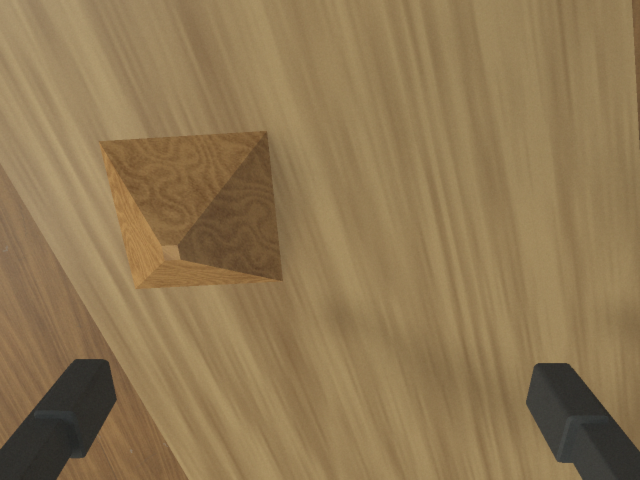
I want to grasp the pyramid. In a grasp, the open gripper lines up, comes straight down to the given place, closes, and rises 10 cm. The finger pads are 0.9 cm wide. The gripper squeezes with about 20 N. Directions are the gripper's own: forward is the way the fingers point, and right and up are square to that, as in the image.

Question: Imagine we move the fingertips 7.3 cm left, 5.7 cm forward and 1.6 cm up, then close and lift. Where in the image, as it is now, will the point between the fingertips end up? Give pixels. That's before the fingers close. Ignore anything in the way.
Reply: (96, 222)

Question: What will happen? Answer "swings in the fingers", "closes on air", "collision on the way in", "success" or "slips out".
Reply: slips out
